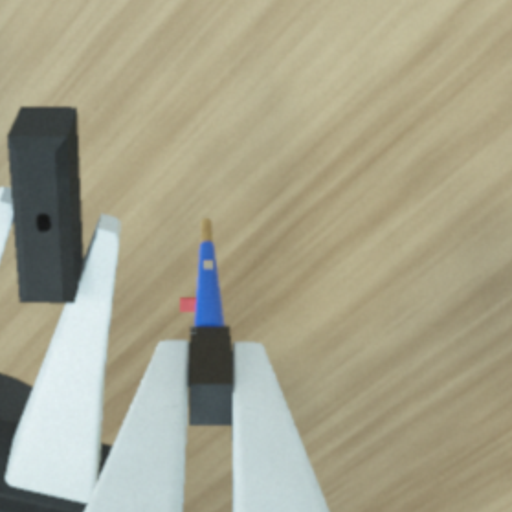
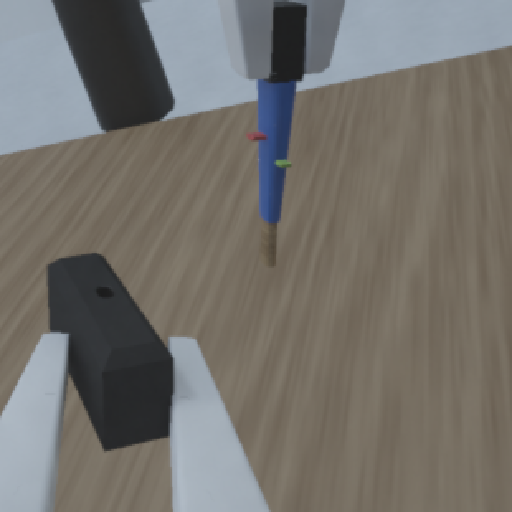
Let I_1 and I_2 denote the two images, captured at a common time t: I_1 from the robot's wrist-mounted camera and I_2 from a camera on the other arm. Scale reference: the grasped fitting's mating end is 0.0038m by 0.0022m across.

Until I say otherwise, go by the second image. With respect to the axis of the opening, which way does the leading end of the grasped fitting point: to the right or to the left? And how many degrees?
Left, 1°
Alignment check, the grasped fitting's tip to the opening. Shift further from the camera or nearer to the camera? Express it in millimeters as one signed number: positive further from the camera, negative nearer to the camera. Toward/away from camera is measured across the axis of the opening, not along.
-12.3
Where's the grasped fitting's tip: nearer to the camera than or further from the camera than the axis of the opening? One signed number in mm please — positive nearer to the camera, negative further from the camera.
-12.3
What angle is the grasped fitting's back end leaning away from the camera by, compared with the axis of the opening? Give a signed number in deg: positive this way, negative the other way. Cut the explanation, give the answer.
0
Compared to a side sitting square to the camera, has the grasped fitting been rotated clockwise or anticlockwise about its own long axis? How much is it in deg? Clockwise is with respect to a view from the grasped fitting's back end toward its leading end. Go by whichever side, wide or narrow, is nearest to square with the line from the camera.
Unclear from this view: probably between 16° anticlockwise and 53° anticlockwise. I'd look again from closer, or from another side.
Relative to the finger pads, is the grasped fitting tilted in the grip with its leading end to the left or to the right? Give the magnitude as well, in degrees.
Left, 2°
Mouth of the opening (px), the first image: (43, 223)
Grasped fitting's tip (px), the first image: (206, 226)
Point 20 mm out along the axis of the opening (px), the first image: (24, 283)
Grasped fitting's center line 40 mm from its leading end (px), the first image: (210, 362)
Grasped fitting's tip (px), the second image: (267, 262)
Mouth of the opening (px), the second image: (105, 291)
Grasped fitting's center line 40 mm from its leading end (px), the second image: (277, 55)
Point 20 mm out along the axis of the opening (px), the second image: (102, 185)
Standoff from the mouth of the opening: 0.2 mm
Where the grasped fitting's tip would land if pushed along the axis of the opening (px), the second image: (267, 263)
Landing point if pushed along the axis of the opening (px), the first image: (206, 225)
